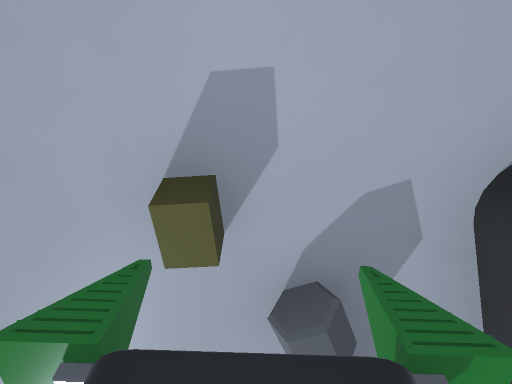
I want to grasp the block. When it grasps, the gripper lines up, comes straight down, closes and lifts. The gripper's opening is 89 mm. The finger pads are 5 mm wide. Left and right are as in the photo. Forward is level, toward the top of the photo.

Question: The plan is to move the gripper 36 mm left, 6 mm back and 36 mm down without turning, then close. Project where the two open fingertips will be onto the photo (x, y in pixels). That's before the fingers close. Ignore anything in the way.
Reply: (103, 227) and (272, 232)

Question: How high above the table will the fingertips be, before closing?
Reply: 22 mm

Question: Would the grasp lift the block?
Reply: Yes

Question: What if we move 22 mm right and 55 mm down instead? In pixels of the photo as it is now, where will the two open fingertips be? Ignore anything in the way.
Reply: (217, 199) and (375, 204)

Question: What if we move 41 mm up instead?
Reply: (117, 346) and (388, 354)

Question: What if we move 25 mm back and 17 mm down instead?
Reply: (167, 280) and (344, 285)

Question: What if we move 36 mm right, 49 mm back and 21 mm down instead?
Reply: (240, 309) and (403, 314)

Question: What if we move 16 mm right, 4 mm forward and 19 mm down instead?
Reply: (195, 230) and (385, 236)

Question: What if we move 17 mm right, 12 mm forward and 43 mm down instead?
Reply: (203, 191) and (376, 196)

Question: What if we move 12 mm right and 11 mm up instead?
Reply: (173, 282) and (395, 289)
